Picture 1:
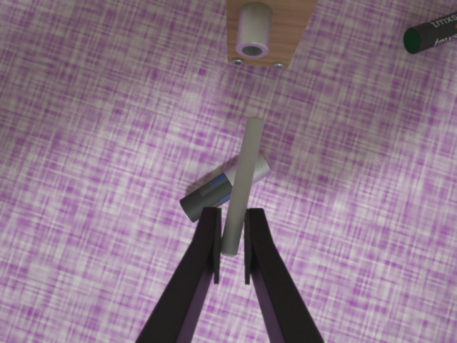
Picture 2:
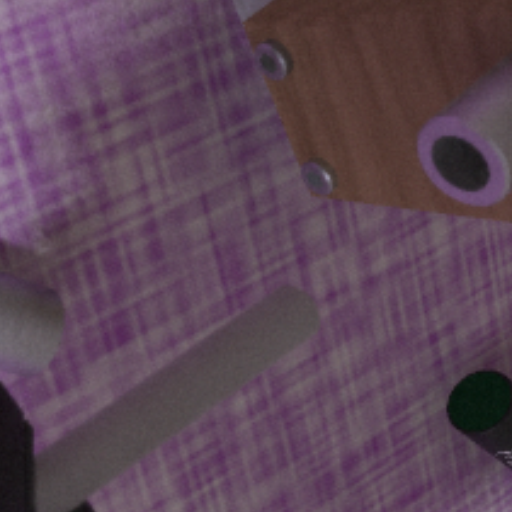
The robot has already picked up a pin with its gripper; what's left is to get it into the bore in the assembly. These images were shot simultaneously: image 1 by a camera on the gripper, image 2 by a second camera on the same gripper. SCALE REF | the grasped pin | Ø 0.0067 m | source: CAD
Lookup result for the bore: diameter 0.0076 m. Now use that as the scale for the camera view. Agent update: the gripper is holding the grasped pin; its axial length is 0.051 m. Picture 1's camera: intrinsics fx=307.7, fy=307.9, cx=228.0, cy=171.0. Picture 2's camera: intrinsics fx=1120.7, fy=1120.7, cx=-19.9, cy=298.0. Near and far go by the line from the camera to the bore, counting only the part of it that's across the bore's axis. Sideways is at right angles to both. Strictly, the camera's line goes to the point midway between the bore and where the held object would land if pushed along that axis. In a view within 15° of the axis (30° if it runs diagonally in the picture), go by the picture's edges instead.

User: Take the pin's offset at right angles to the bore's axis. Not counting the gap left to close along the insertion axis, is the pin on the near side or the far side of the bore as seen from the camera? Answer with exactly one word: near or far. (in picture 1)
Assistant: far
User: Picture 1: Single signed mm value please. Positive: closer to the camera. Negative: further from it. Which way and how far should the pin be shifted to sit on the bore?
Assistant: 4.9
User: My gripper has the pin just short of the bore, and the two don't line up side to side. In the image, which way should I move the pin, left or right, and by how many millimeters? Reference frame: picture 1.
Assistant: Left, 4.1 mm
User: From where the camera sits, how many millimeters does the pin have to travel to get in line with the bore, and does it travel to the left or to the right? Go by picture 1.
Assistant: 4.1 mm, to the left
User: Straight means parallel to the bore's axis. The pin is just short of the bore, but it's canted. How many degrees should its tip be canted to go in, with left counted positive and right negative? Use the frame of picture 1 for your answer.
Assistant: +6°
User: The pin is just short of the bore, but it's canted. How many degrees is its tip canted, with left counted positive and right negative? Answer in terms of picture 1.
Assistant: -6°
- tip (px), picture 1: [256, 118]
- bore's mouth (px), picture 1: [252, 51]
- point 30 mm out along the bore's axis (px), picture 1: [243, 132]
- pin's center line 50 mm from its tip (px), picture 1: [228, 251]
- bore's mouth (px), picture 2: [459, 163]
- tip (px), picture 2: [303, 305]
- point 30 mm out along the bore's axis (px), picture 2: [278, 318]
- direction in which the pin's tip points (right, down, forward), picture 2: [0.80, -0.50, 0.33]
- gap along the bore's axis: 23.2 mm
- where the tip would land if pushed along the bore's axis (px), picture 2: [436, 191]
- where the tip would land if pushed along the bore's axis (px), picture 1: [262, 58]
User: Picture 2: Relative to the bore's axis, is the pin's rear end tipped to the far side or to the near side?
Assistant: near side
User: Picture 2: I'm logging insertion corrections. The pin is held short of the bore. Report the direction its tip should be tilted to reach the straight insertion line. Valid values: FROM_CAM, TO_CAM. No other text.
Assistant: TO_CAM
